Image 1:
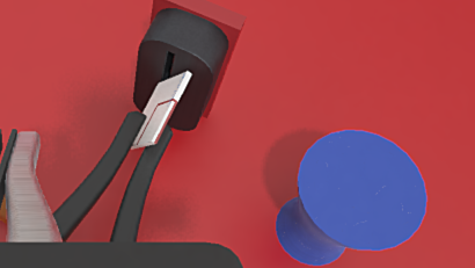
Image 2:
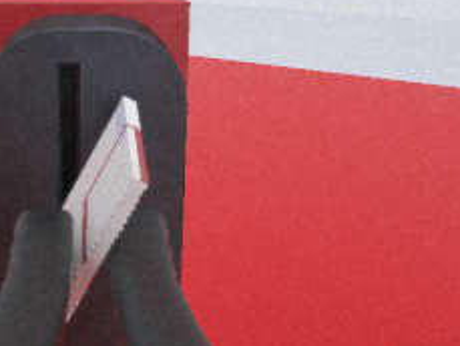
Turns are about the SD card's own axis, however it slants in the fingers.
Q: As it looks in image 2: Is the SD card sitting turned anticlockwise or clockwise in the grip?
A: clockwise

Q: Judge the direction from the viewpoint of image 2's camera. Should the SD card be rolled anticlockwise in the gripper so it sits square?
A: yes
